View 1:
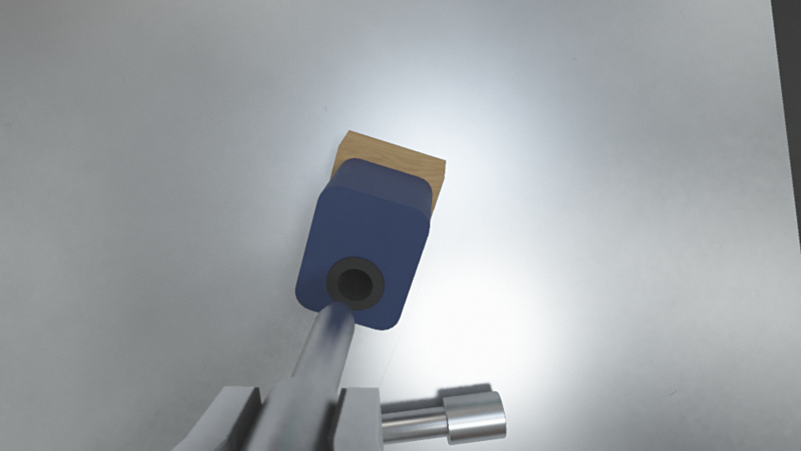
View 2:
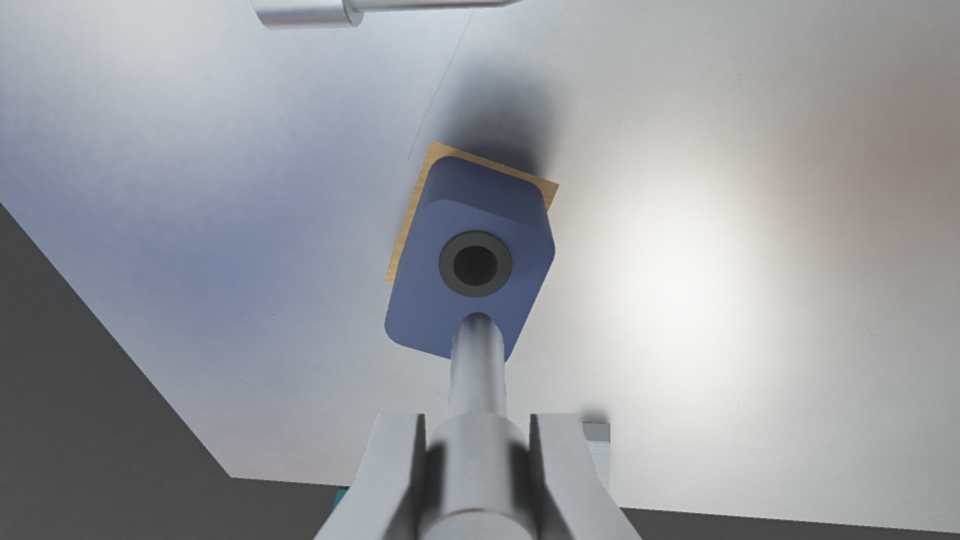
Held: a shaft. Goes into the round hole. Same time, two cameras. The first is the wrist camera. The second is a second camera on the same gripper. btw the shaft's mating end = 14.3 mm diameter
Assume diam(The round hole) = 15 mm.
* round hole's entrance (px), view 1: (354, 285)
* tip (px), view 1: (339, 312)
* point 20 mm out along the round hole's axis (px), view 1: (347, 308)
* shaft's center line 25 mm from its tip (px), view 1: (325, 352)
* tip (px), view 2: (477, 326)
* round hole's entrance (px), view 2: (475, 266)
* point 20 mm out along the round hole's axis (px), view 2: (475, 295)
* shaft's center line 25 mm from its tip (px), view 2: (477, 376)
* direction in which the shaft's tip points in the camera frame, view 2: [0.00, -0.46, 0.89]
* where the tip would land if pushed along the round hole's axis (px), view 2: (477, 277)
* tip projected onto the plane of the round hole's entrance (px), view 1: (352, 275)

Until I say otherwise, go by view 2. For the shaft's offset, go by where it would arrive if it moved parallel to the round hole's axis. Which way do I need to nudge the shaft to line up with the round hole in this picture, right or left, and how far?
Left, 0.8 mm

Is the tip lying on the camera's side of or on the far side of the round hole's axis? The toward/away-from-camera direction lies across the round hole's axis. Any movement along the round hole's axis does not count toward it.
far side

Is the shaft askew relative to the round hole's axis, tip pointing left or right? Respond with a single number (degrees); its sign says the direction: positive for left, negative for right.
0
